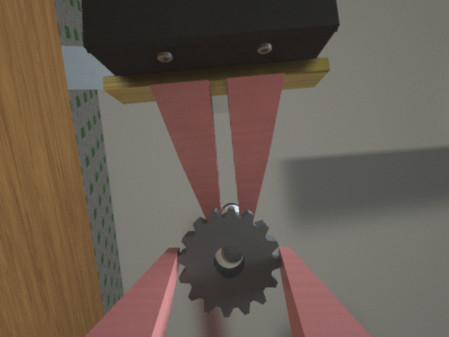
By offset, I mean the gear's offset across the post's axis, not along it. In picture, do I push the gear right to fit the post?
Yes
